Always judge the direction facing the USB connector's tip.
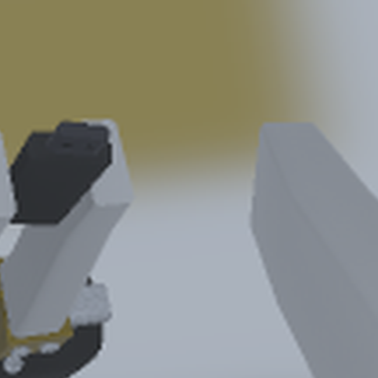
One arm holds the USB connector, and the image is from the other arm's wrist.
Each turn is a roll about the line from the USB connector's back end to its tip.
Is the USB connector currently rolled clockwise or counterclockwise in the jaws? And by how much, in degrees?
Clockwise, 11°
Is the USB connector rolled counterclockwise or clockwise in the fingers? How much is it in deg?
Clockwise, 11°
